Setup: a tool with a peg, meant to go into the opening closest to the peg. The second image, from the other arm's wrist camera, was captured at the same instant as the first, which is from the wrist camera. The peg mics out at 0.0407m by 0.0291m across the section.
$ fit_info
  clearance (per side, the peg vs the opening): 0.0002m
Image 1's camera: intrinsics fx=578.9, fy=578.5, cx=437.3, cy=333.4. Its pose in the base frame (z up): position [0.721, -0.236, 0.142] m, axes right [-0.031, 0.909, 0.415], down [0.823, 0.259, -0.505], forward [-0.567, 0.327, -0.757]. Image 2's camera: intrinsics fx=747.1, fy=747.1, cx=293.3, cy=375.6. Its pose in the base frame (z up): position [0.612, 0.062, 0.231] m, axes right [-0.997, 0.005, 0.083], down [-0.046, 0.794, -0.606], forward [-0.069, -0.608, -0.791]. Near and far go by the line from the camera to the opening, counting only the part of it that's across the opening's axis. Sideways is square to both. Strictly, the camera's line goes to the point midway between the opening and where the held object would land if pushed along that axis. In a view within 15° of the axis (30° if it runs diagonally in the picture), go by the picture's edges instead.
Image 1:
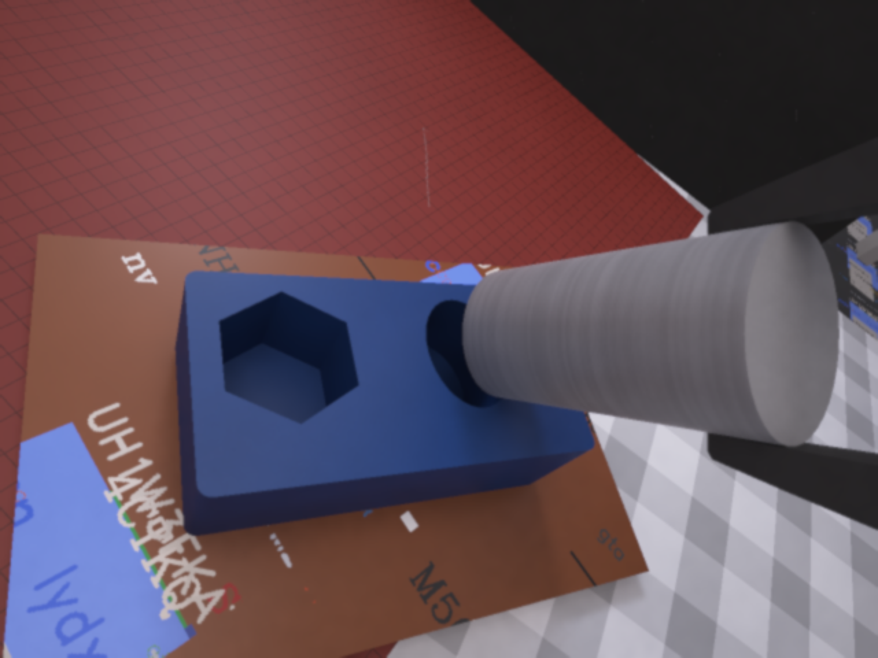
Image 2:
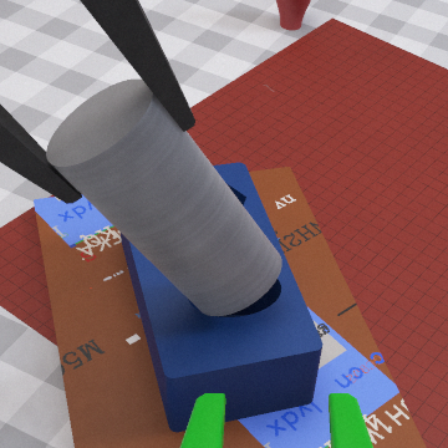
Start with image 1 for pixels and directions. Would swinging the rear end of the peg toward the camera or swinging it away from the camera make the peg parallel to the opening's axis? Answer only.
away
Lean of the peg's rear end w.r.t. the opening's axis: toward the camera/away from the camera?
toward
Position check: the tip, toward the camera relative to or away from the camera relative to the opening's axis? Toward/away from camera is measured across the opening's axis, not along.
away
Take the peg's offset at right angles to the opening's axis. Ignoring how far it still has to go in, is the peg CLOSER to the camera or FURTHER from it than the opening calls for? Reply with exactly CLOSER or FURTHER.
FURTHER
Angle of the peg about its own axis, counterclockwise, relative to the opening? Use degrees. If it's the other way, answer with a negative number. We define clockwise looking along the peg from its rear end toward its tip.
0.0
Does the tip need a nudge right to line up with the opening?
no
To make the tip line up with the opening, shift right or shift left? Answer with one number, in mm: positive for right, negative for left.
-4
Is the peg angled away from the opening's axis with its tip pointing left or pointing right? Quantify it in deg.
left, 23.6 degrees
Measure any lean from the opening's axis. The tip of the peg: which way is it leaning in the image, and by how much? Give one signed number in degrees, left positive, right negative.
23.6°
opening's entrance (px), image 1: (467, 351)
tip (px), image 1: (501, 333)
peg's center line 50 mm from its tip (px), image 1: (617, 333)
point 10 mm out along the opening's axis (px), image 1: (481, 336)
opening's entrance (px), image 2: (234, 291)
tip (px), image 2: (238, 281)
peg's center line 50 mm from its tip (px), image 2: (172, 206)
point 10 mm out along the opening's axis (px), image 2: (235, 274)
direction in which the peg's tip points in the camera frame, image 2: [0.41, 0.43, 0.80]
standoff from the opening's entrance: 12 mm
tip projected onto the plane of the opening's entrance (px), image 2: (237, 301)
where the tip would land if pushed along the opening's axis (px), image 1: (483, 352)
